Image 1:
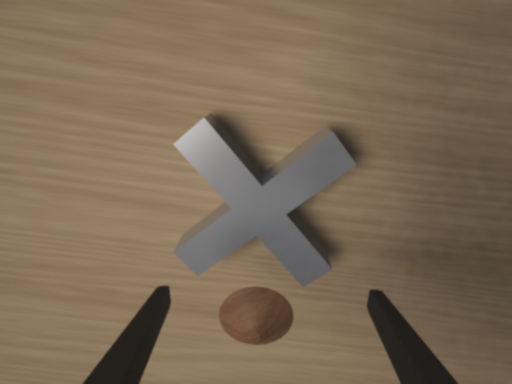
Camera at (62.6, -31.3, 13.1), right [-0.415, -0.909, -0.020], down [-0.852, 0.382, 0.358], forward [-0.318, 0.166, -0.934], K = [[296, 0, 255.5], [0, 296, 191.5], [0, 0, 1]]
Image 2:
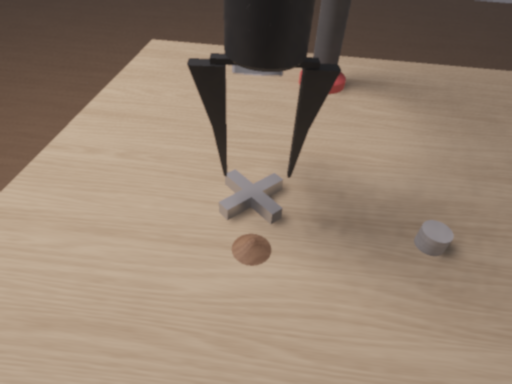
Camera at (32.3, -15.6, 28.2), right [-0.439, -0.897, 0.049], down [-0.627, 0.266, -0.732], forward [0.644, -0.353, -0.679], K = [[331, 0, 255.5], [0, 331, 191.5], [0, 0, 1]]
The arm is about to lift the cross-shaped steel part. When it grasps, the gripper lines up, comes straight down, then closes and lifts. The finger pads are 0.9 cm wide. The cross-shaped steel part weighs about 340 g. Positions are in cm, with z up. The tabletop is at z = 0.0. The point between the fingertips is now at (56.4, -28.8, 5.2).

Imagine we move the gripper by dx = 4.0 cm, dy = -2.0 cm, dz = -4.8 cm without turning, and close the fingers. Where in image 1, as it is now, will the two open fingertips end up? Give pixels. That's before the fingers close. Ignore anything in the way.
(196, 133) and (349, 134)

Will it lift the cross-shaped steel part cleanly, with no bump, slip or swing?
No.

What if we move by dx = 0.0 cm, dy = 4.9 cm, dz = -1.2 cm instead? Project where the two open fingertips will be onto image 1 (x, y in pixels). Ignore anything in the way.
(72, 313) and (236, 317)

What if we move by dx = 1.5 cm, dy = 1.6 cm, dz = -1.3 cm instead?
(122, 252) and (301, 255)

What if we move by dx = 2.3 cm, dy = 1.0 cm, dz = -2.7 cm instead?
(138, 213) and (302, 215)

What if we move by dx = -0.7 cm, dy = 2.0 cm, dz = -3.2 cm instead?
(159, 272) and (304, 274)
